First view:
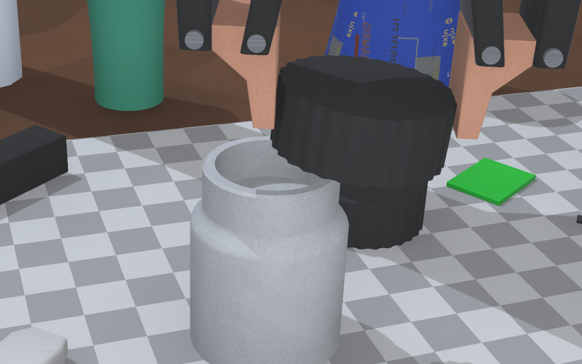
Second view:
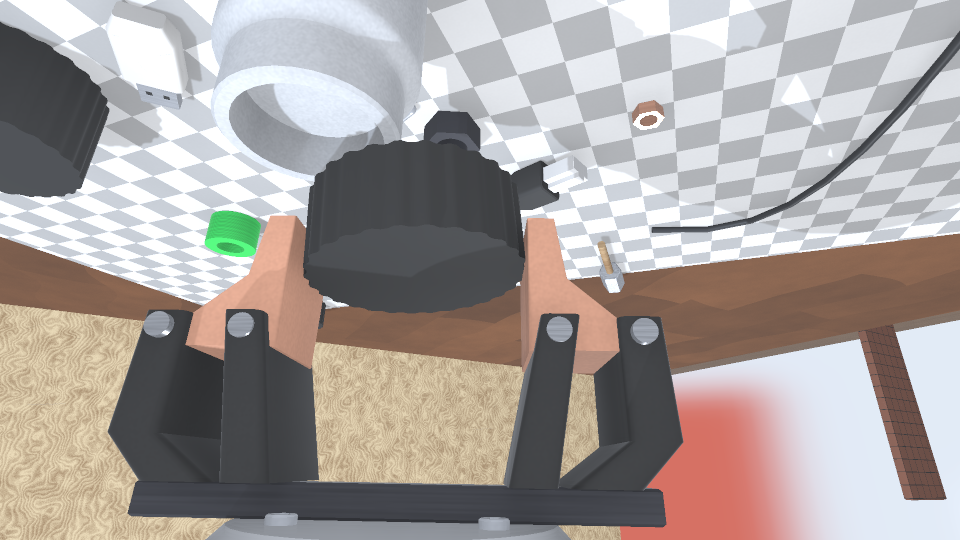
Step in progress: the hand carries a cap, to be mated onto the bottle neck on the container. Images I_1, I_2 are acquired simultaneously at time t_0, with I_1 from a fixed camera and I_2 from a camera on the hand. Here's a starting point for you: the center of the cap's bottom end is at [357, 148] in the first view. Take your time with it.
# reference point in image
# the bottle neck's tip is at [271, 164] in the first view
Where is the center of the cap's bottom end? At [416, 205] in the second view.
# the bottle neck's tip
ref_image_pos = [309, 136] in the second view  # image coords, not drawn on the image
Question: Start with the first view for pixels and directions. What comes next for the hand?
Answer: Tilt the cap's rear end 5° left, pivoting on its leading end. Move the cap 23.1 mm left and 10.0 mm away from the camera. Then guide it straight on.

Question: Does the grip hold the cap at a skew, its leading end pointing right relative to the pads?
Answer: No
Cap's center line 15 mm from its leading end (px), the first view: [366, 96]
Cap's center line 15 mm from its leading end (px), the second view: [417, 265]
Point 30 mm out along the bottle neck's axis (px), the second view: [287, 262]
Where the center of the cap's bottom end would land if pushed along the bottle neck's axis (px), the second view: [419, 165]
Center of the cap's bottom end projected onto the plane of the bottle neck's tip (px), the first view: [354, 185]

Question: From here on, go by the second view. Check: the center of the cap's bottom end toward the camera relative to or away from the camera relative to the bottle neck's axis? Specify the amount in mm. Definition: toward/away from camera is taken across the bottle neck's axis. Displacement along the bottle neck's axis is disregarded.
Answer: Away, 3.6 mm

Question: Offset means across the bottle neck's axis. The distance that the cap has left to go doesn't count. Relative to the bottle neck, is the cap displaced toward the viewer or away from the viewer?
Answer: Away from the viewer

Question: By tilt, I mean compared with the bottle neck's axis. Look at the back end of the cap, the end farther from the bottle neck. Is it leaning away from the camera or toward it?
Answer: Toward it

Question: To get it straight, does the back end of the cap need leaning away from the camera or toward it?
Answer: Away from the camera
